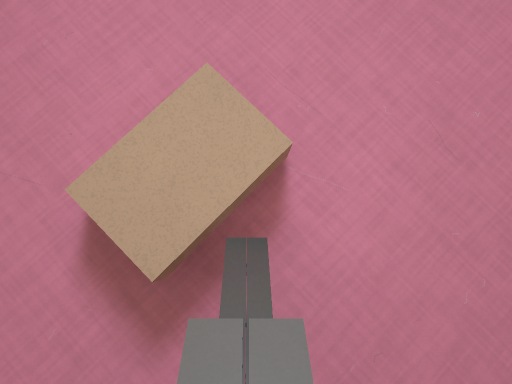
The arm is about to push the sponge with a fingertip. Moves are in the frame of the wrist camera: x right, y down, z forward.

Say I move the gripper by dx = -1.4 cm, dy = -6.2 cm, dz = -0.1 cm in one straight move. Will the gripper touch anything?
Yes
